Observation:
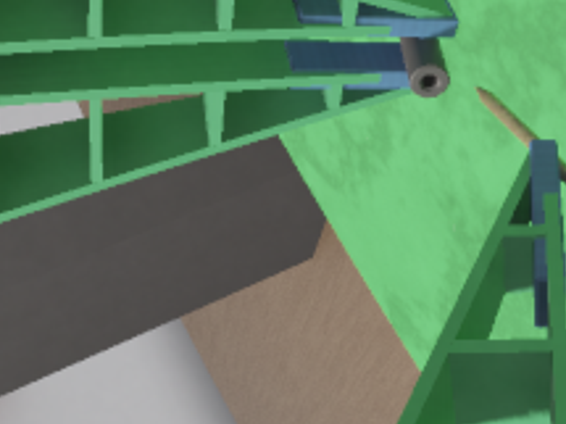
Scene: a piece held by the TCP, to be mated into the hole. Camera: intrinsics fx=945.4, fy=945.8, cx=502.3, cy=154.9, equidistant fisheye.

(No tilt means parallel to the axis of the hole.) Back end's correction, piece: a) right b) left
b

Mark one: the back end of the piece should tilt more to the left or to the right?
left

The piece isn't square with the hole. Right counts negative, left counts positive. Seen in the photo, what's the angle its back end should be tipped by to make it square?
20°

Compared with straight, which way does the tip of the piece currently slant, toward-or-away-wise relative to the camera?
Toward the camera

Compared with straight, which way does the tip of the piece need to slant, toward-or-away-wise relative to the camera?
Away from the camera

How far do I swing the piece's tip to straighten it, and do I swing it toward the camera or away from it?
5°, away from the camera

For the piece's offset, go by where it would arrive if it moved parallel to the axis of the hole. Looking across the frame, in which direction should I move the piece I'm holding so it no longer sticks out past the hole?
To the left.

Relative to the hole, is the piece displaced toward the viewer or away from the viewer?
Away from the viewer

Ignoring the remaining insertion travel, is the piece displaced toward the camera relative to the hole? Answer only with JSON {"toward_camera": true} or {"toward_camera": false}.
{"toward_camera": false}
